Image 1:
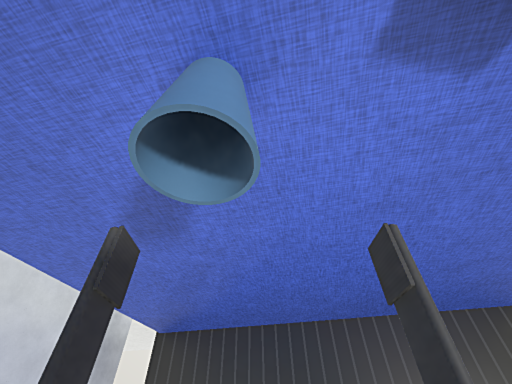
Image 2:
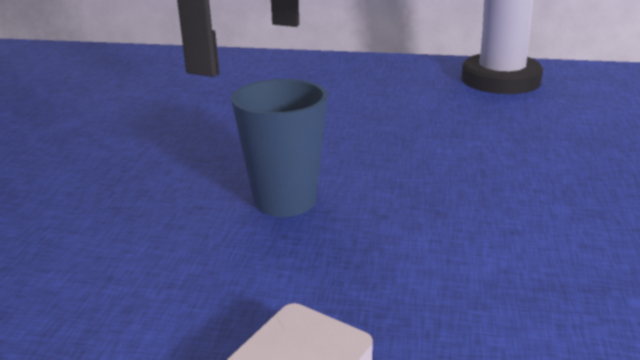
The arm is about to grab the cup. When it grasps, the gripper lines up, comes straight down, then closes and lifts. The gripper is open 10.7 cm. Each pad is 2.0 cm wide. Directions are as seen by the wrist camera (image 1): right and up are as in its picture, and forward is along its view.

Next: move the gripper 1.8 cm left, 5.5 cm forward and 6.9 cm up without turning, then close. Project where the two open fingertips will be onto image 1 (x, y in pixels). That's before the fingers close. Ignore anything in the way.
(147, 119) and (308, 118)

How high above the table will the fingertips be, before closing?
4.6 cm

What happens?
It's held firmly, and lifts cleanly.

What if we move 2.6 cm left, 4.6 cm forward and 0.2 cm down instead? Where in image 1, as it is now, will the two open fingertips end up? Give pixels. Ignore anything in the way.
(128, 227) and (298, 225)

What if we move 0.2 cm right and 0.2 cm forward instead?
(140, 238) and (378, 235)

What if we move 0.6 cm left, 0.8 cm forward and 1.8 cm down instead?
(128, 274) and (353, 271)

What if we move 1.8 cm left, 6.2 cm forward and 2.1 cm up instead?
(151, 191) and (306, 190)
